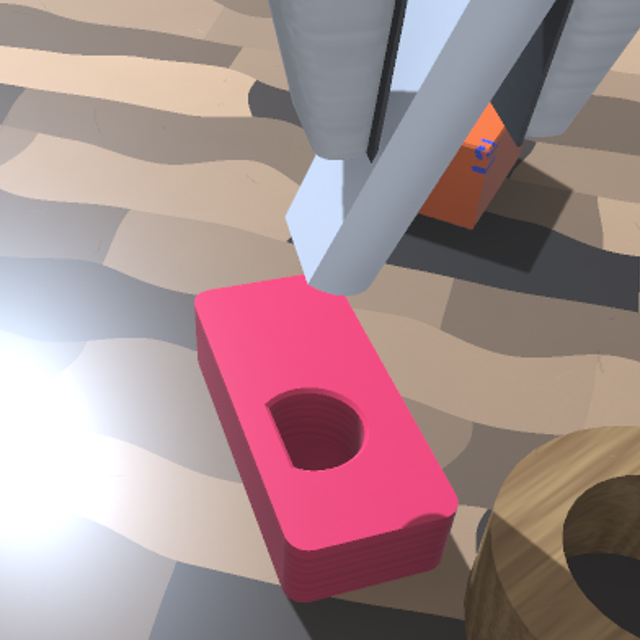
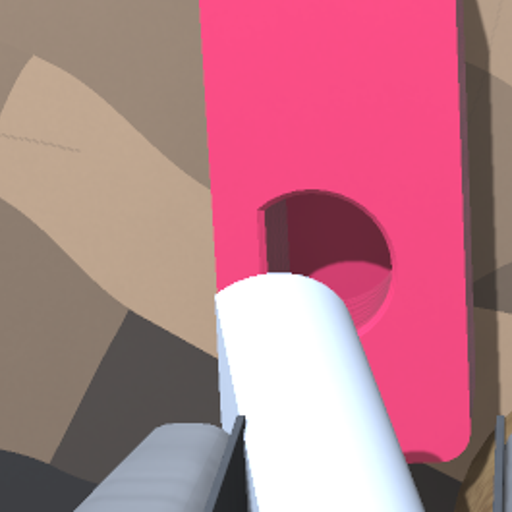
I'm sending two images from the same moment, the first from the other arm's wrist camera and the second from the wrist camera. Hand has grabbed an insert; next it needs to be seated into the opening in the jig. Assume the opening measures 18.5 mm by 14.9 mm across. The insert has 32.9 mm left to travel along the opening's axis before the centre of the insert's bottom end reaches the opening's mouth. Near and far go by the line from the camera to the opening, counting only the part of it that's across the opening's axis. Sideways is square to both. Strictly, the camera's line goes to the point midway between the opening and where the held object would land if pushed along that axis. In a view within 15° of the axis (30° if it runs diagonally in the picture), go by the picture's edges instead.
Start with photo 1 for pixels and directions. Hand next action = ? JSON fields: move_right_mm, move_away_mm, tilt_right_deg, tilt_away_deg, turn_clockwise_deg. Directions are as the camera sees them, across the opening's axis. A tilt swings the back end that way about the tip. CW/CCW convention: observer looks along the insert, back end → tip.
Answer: {"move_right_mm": 0.2, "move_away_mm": -4.2, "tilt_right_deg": -21, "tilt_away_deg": 3, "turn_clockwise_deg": -2}
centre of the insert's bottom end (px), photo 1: (324, 253)
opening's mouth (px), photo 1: (312, 427)
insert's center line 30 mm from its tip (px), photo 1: (426, 74)
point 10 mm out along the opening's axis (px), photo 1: (315, 386)
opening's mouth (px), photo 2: (313, 270)
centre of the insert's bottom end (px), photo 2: (269, 351)
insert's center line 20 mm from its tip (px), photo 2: (304, 486)
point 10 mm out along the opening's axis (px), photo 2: (299, 301)
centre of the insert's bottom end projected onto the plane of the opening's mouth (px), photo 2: (323, 237)
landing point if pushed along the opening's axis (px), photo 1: (312, 410)

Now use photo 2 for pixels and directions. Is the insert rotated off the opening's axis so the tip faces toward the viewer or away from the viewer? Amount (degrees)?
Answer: toward, 1°
